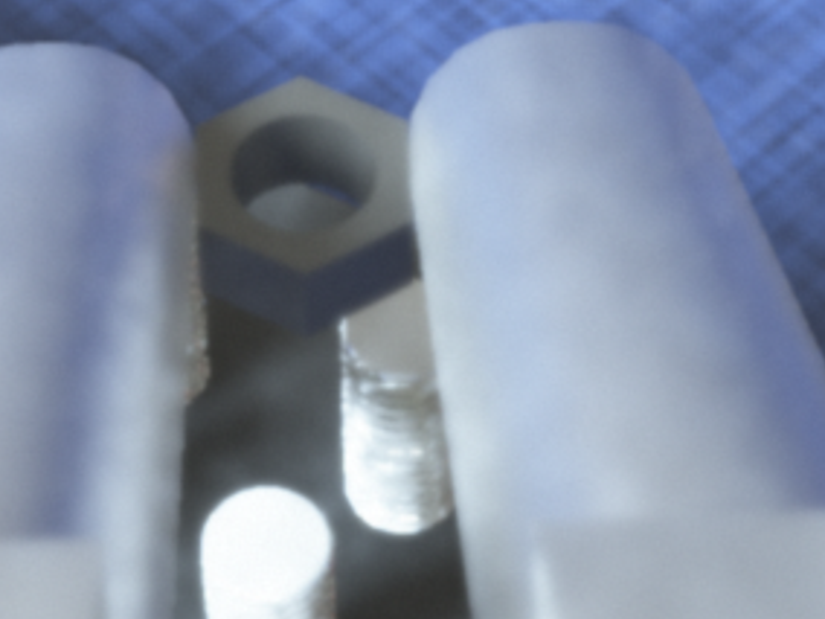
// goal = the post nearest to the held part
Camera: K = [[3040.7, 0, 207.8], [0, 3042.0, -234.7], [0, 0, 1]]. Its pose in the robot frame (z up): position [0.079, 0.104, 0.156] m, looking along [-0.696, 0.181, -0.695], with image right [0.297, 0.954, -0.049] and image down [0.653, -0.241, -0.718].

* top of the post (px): [402, 326]
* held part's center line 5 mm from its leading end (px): [303, 173]
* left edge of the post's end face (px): [341, 327]
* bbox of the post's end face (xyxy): [342, 276, 462, 377]
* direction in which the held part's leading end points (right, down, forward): [0.03, 0.71, 0.70]
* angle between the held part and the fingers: 57°
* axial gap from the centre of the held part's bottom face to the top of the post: 6.8 mm
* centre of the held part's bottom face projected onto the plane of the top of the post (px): [308, 328]
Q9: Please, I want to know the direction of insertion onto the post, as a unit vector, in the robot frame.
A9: [0.00, 0.00, -1.00]
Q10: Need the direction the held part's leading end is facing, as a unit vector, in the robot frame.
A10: [-0.01, -0.01, -1.00]
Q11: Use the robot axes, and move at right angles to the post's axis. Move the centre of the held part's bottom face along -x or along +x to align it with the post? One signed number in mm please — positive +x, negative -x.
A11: +1.4
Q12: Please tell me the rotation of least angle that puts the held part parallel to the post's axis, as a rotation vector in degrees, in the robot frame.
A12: [1, -1, 0]
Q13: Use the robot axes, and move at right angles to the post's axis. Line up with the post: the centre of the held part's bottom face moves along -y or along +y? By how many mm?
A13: 4.3 mm +y
